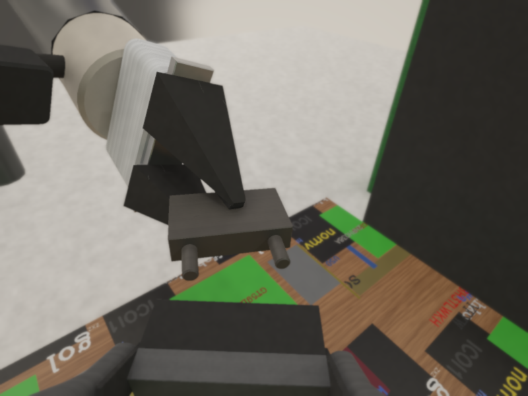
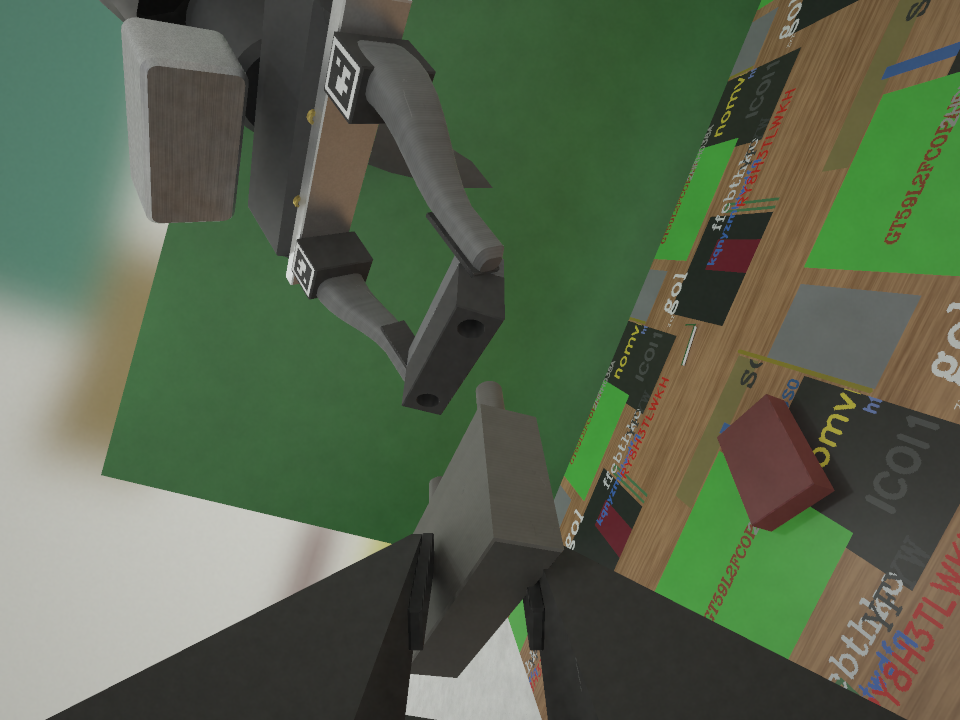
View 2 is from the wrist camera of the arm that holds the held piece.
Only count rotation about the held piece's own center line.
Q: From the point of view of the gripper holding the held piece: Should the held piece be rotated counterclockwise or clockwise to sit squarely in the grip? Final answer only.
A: Counterclockwise
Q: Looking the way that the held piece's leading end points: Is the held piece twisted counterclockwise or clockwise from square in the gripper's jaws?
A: Clockwise
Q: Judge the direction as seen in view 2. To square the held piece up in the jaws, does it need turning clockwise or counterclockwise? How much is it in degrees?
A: 21° counterclockwise
